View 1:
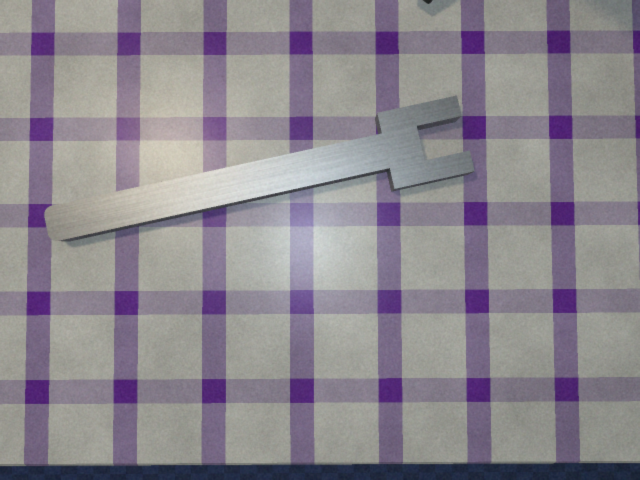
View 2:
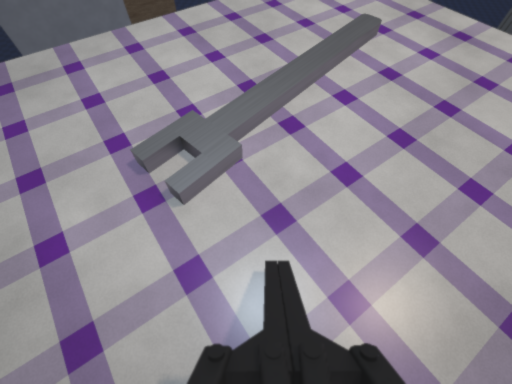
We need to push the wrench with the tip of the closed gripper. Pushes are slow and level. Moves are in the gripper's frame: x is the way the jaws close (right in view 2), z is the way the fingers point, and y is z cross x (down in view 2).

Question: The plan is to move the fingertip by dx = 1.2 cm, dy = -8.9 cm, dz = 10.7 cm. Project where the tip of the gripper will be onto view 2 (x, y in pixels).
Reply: [284, 81]

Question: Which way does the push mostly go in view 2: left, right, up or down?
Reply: up

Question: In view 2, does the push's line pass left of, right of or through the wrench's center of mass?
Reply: Through it

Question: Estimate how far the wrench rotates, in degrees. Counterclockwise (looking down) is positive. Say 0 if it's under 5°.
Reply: 0
